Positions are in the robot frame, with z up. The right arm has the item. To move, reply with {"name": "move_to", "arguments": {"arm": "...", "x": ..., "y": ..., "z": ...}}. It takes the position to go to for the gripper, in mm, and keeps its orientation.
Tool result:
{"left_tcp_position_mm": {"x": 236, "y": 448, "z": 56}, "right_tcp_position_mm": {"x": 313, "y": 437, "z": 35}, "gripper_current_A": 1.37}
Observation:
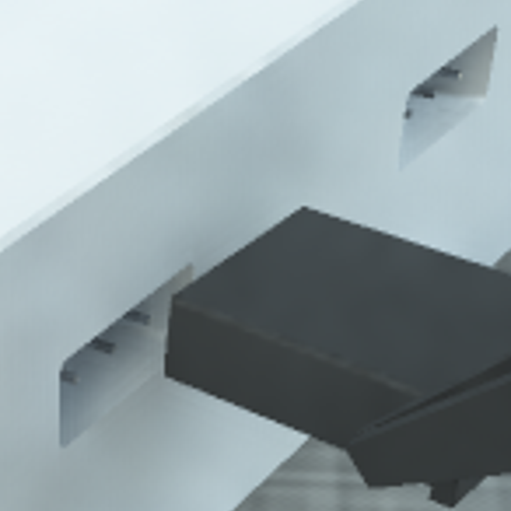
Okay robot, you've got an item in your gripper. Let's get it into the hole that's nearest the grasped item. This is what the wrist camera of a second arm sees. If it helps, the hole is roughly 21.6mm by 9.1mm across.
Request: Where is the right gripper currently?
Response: {"x": 313, "y": 437, "z": 35}
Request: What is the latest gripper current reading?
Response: 1.37 A
